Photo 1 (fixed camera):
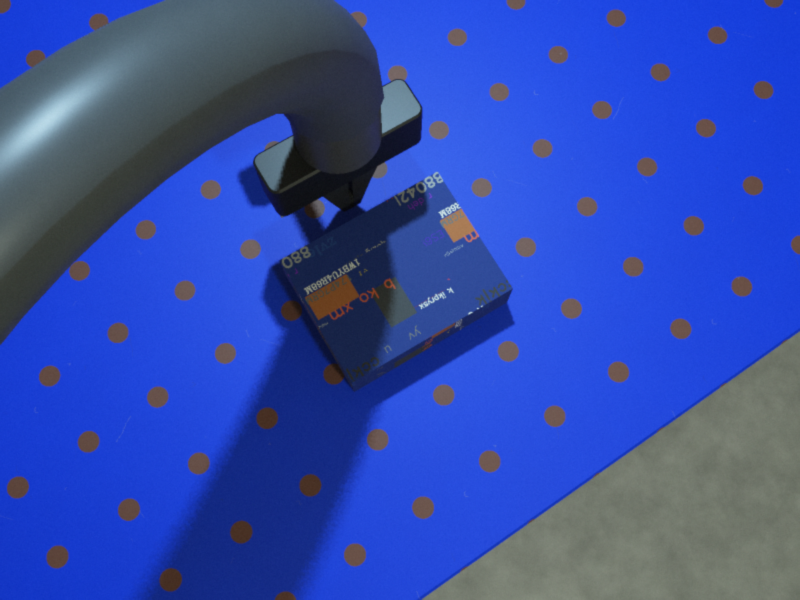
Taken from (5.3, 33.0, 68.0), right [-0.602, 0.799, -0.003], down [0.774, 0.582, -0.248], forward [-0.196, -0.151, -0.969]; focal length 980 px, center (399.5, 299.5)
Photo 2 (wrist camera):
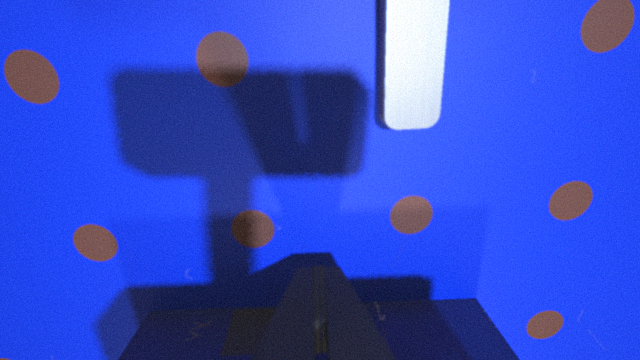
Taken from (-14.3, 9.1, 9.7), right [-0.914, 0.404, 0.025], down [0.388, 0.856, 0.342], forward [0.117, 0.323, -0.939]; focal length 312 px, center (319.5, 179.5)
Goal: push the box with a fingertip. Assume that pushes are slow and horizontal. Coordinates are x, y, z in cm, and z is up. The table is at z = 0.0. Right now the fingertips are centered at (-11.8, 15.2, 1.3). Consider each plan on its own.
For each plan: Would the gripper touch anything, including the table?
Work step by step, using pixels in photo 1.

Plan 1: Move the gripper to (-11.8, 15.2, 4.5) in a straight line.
Path of the gripper's tip: (348, 201) to (346, 185)
Height above the table: 1.3 cm to 4.5 cm
Nothing is in the way.
Answer: No

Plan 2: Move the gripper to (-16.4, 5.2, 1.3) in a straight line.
Path of the gripper's tip: (348, 201) to (280, 79)
Height above the table: 1.3 cm to 1.3 cm
Nothing is in the way.
Answer: No
